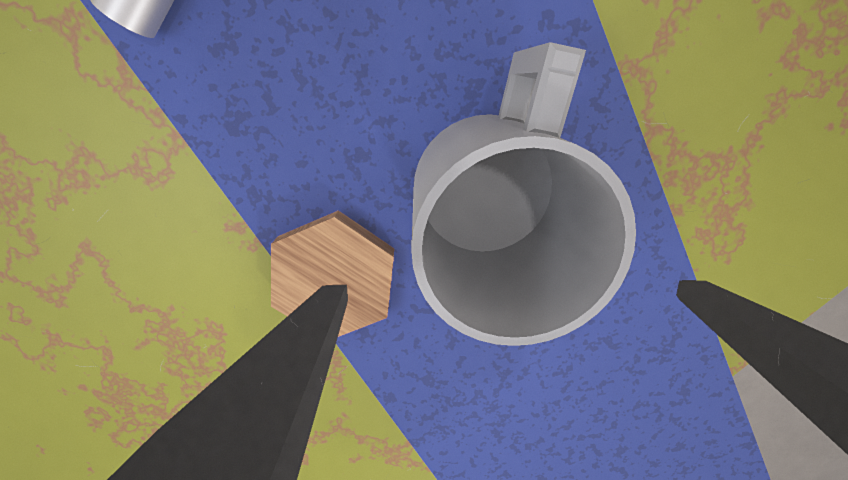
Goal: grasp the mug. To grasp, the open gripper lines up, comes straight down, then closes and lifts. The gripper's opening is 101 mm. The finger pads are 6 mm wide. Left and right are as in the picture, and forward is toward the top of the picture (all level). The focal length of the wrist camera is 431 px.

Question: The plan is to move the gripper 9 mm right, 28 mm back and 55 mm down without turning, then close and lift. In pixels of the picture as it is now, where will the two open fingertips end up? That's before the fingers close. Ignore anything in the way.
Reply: (391, 292) and (616, 289)

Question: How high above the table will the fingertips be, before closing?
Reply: 52 mm

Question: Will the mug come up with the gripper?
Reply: No.

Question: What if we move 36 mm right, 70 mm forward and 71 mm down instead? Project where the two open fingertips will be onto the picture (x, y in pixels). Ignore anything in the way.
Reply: (452, 55) and (700, 53)

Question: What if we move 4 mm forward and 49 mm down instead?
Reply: (365, 227) and (611, 225)

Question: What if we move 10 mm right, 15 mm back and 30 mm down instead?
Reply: (388, 289) and (651, 286)

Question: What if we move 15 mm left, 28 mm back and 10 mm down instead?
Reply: (312, 351) and (601, 347)

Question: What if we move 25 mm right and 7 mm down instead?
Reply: (429, 281) and (742, 277)

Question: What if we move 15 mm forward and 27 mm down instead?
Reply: (356, 219) and (643, 216)

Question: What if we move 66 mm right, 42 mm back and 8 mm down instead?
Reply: (543, 386) and (822, 382)

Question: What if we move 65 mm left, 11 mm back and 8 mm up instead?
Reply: (125, 339) and (467, 335)
